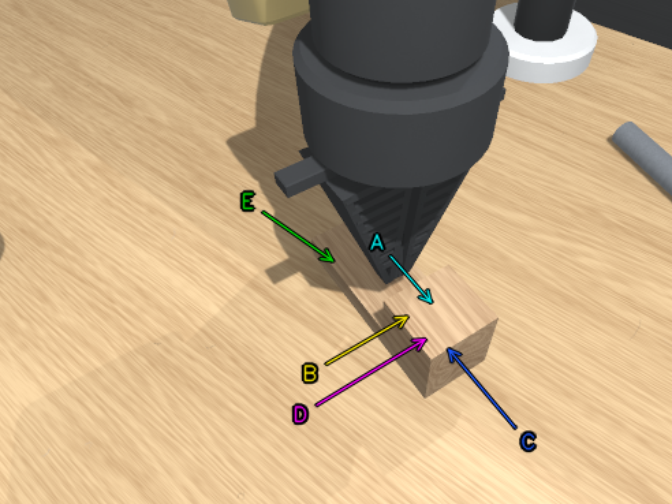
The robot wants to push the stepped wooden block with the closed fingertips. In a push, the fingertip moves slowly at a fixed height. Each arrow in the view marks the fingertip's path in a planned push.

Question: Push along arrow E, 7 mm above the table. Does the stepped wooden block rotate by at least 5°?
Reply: No.
